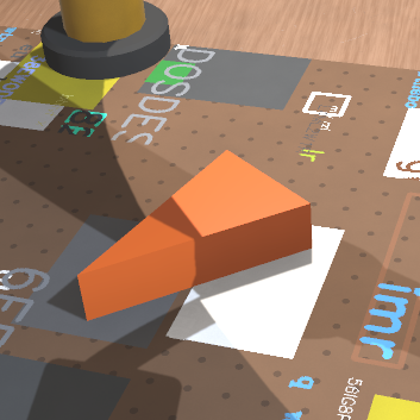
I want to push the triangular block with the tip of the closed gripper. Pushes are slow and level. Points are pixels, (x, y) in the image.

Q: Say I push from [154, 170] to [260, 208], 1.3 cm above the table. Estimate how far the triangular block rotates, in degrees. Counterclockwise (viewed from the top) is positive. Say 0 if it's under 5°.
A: -45
